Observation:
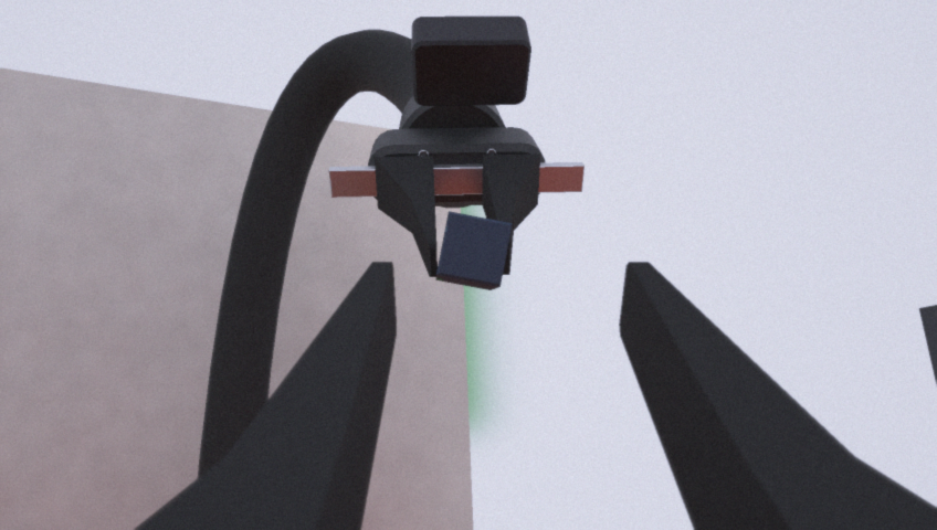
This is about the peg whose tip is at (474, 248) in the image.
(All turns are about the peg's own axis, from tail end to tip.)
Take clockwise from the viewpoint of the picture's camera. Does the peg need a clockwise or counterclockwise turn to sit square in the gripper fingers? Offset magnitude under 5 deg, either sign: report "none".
counterclockwise
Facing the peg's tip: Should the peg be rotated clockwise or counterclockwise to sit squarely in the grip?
counterclockwise
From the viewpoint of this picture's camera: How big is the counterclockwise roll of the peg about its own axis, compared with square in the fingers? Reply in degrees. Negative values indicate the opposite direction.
-12.5
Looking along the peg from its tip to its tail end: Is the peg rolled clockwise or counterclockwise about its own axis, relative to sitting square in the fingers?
clockwise
